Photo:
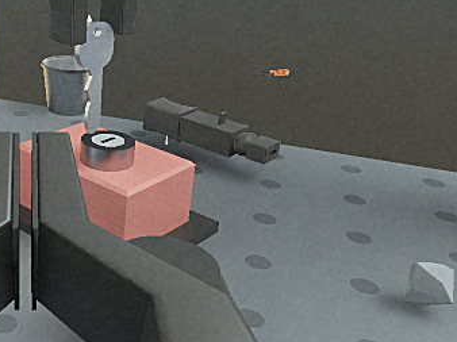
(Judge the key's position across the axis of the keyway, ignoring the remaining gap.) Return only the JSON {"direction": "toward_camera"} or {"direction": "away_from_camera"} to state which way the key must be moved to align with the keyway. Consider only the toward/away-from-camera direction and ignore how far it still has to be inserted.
{"direction": "away_from_camera"}
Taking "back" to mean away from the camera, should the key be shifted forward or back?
back
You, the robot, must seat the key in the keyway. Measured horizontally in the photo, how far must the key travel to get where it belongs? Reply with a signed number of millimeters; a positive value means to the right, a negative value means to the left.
+7.7 mm
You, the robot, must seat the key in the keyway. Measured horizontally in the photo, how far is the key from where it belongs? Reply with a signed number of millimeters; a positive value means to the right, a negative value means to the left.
-7.7 mm
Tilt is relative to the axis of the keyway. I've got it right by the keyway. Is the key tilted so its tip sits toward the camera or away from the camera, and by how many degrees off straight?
Tip toward the camera, 3°
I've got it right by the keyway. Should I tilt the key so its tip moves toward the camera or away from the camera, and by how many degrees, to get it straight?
Tip away from the camera, 3°
